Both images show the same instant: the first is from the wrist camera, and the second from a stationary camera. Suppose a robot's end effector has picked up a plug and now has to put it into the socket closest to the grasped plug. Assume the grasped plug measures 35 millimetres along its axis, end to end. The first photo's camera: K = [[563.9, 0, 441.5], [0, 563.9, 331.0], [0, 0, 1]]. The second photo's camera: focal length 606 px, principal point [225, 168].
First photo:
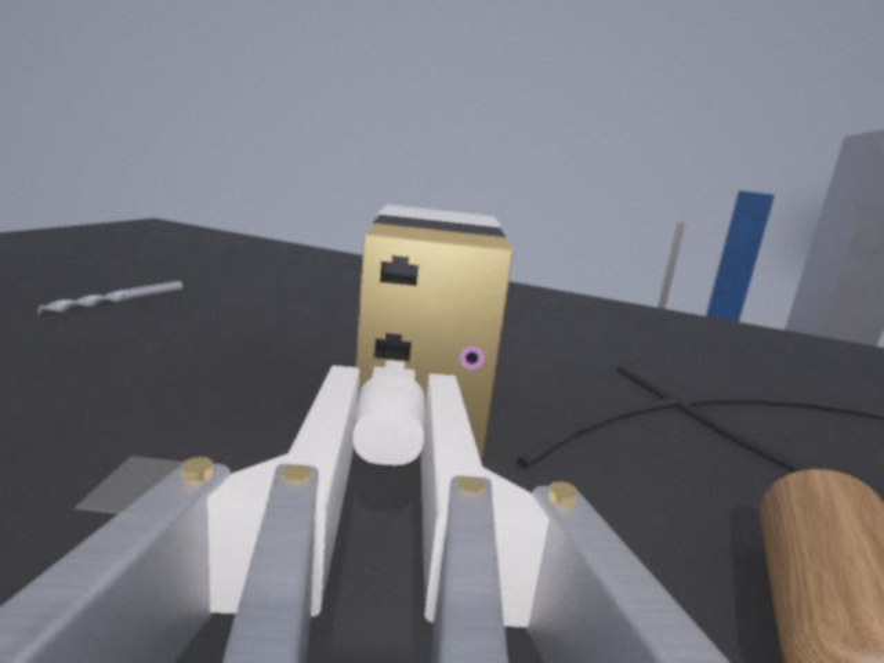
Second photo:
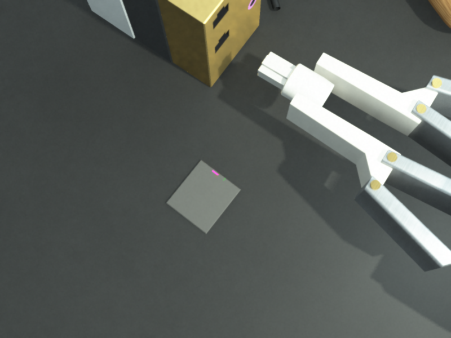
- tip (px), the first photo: [393, 378]
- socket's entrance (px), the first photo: [392, 349]
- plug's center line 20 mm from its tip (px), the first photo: [391, 409]
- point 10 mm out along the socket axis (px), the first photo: [389, 360]
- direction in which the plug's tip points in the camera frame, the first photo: [-0.05, -0.32, 0.95]
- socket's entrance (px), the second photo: [222, 41]
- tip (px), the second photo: [263, 63]
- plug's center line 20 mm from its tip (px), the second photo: [298, 83]
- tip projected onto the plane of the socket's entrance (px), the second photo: [224, 38]
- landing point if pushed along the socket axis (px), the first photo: [399, 350]
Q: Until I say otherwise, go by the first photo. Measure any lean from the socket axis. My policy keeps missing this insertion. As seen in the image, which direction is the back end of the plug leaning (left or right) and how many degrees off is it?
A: Right, 3 degrees
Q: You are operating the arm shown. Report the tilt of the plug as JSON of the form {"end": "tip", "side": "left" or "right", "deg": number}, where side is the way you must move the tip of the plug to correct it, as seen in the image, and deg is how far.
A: {"end": "tip", "side": "right", "deg": 3}
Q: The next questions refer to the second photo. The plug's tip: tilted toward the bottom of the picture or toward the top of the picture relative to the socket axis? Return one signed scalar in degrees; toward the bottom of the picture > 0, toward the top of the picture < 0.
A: +3
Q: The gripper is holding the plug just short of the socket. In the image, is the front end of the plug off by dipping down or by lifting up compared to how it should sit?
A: down
